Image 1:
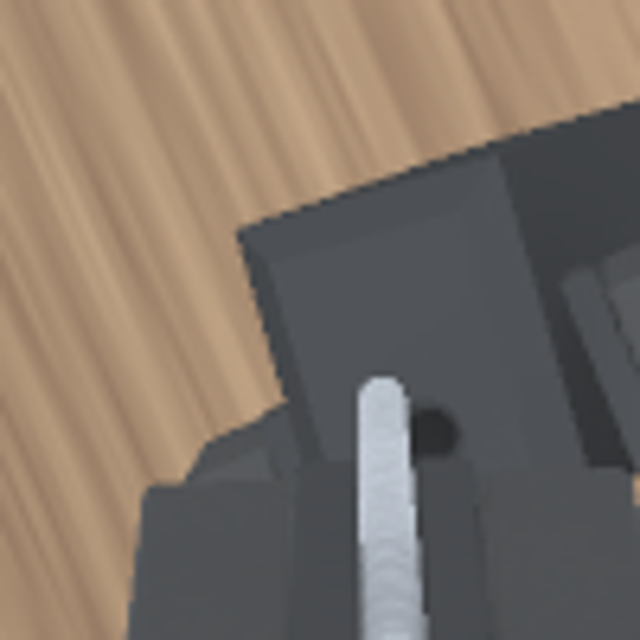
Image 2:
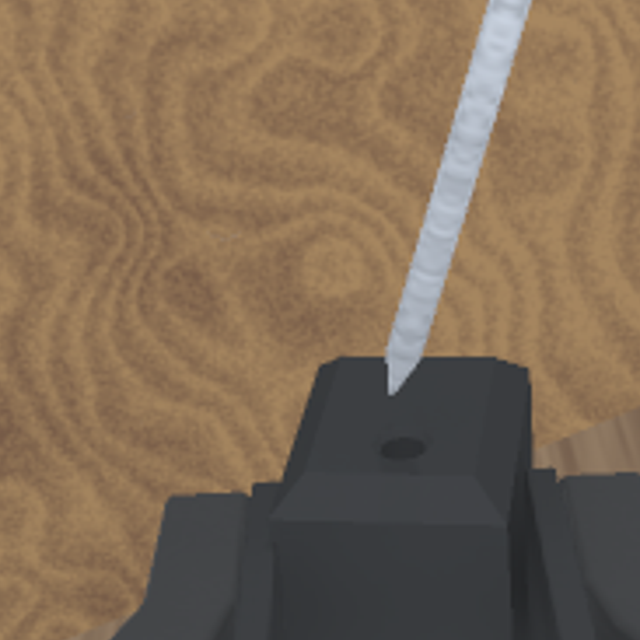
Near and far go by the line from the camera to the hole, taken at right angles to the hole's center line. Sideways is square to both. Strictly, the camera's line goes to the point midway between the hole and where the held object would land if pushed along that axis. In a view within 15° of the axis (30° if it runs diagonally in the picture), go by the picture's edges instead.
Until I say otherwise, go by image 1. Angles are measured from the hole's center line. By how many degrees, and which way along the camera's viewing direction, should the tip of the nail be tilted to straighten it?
17° toward the camera

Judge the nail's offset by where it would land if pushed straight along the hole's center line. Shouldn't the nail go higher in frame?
No

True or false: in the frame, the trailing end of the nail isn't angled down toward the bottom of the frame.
False
